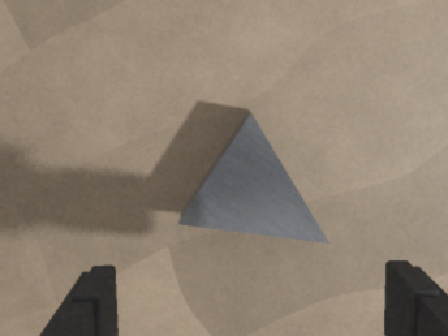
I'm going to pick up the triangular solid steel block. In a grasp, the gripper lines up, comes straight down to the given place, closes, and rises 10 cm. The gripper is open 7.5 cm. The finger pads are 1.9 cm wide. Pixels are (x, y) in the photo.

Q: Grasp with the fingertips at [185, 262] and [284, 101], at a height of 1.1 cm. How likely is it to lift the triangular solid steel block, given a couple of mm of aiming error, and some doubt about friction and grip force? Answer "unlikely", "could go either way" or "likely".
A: likely
